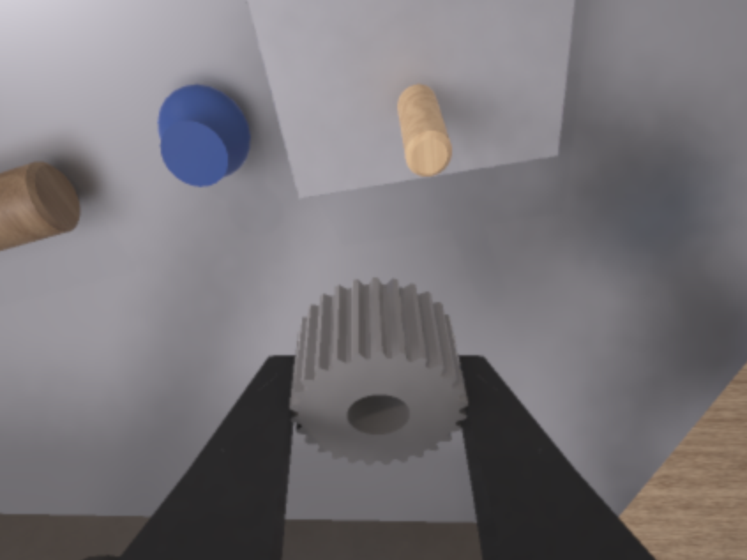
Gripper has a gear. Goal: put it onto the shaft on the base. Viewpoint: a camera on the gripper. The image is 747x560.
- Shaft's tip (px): (429, 156)
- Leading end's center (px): (375, 340)
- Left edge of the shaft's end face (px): (411, 159)
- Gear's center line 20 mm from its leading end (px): (377, 404)
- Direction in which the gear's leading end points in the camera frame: [0.00, -0.72, 0.70]
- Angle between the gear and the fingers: 0°
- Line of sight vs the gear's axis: 43°
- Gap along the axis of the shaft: 0.0446 m
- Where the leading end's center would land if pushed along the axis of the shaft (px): (370, 240)
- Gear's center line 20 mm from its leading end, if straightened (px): (377, 404)

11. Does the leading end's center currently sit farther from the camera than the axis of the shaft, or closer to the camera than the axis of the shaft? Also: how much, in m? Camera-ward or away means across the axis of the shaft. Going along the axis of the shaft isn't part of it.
Farther, 0.0223 m

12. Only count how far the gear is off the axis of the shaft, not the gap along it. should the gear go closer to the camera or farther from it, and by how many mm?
closer to the camera, 22.3 mm
